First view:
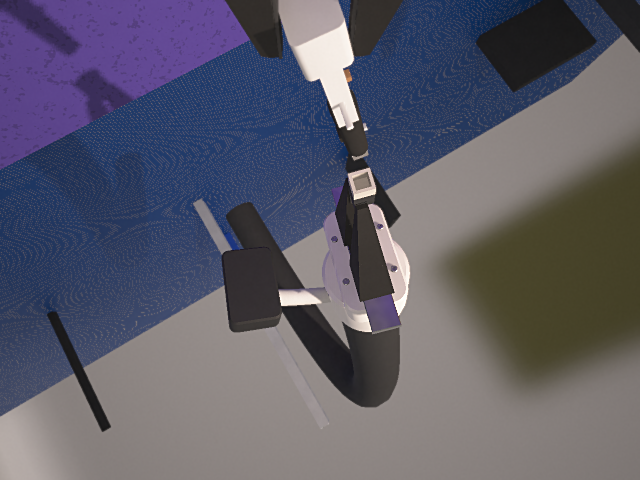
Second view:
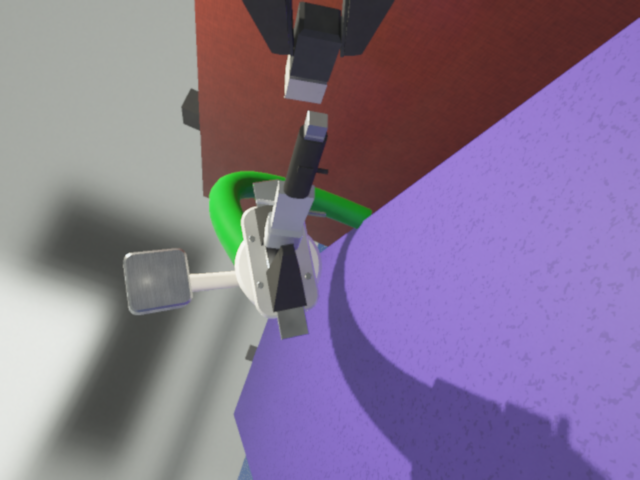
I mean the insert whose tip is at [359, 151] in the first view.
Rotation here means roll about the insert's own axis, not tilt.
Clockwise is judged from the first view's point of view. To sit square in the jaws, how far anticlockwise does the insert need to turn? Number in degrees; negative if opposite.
-16
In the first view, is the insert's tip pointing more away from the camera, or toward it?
away
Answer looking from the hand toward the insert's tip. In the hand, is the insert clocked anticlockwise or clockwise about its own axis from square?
anticlockwise
